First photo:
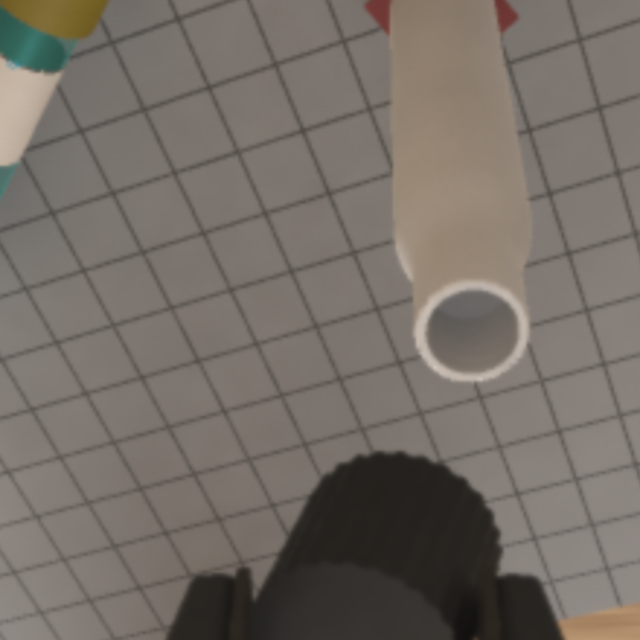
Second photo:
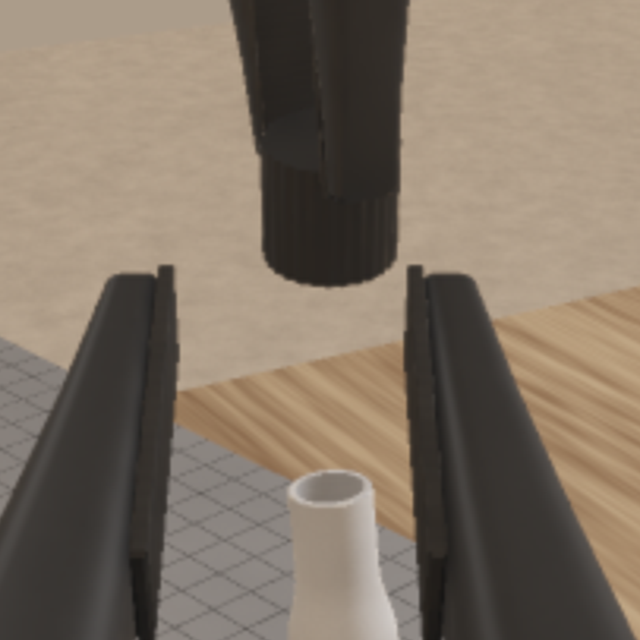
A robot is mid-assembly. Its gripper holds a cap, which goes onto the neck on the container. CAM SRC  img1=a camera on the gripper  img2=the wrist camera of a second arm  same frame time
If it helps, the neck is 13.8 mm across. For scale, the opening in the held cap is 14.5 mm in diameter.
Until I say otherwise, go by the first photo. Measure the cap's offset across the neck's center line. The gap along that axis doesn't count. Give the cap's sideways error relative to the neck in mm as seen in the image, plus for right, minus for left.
-8.8 mm
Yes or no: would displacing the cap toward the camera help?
No
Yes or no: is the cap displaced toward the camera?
Yes
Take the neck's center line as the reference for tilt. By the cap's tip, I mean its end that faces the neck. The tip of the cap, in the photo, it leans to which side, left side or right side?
right
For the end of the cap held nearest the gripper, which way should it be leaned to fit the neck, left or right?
right
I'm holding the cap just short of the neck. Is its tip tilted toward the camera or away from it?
Away from the camera.
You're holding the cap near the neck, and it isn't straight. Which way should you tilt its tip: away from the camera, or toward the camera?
toward
